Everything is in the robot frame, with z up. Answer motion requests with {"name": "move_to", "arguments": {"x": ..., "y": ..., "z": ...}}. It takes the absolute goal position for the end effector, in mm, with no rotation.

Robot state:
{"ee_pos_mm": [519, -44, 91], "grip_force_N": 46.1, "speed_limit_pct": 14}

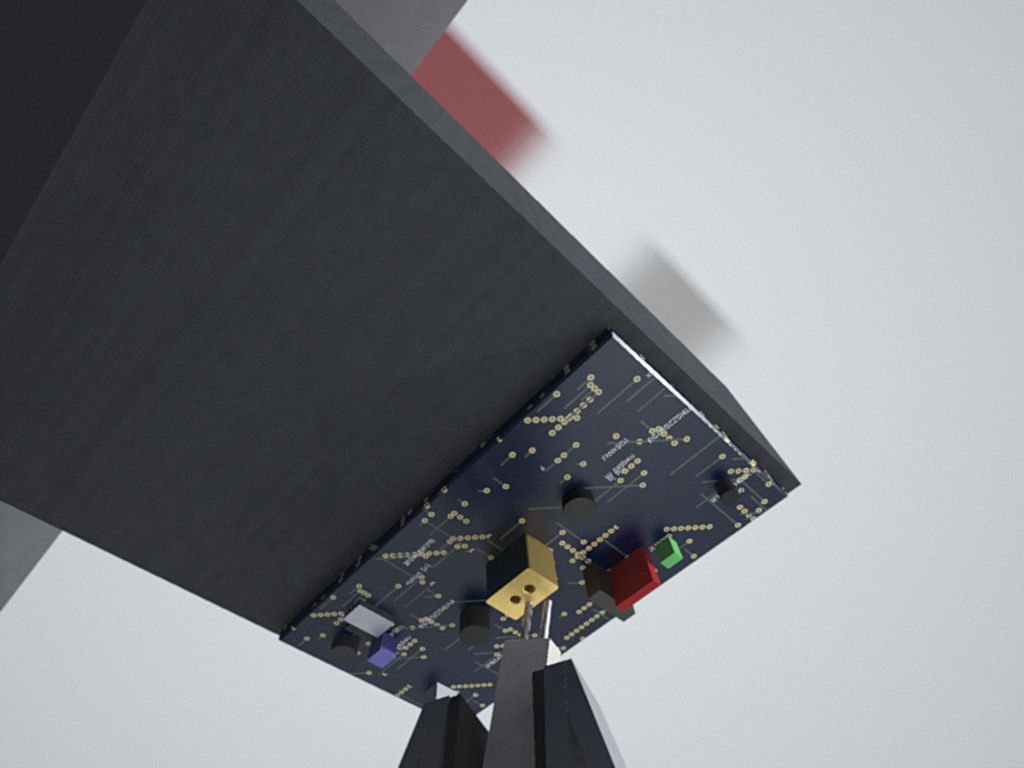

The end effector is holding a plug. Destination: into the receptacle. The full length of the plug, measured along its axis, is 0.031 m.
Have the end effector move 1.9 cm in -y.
{"name": "move_to", "arguments": {"x": 519, "y": -63, "z": 91}}
